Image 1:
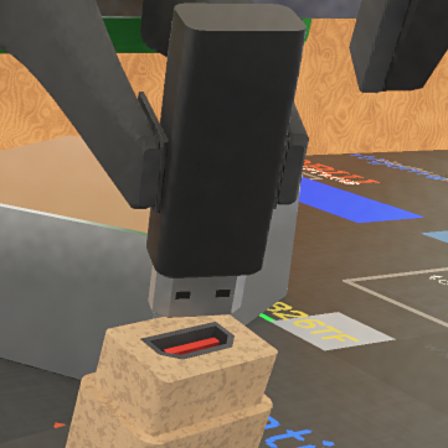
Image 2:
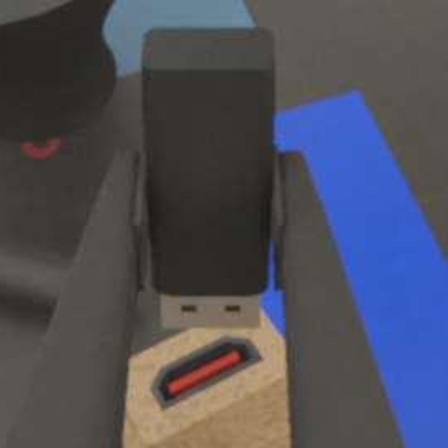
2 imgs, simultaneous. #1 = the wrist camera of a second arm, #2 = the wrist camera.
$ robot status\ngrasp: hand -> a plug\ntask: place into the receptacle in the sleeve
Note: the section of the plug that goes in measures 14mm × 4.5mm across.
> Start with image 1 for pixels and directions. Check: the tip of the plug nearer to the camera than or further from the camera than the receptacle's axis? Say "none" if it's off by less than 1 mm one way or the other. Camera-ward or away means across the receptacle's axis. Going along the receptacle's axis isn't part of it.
Nearer
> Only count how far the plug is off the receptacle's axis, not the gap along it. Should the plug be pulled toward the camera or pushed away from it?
pushed
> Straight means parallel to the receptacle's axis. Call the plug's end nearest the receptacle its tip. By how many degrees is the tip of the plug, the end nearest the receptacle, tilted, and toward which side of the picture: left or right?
6.1° to the right
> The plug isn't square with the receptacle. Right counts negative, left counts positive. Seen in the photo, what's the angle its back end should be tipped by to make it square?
-6.1°
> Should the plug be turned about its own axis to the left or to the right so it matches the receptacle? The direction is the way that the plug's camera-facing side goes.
Right
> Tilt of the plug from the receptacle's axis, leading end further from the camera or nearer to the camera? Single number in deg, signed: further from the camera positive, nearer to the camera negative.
7.9
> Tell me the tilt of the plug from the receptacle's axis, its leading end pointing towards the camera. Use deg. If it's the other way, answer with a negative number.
-7.9
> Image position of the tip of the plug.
(195, 308)
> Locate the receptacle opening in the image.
(193, 341)
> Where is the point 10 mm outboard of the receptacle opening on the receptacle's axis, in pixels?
(209, 287)
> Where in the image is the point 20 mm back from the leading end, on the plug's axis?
(212, 194)
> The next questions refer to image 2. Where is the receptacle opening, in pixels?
(203, 368)
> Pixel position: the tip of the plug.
(211, 318)
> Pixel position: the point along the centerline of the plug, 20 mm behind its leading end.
(210, 213)
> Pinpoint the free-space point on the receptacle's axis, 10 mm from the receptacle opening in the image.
(191, 325)
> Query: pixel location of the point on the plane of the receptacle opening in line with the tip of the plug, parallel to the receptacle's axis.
(219, 351)
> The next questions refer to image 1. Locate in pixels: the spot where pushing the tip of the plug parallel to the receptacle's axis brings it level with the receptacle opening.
(183, 350)
